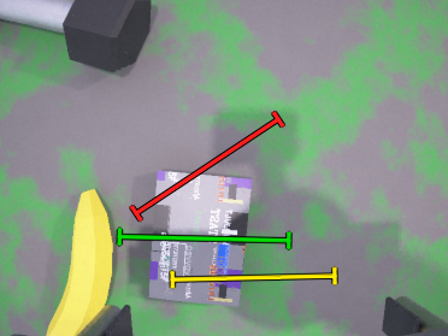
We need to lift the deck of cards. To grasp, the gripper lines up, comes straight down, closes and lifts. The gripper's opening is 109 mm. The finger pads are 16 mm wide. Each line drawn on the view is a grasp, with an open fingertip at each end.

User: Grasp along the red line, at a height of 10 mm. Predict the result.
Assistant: It slips out as the fingers close.
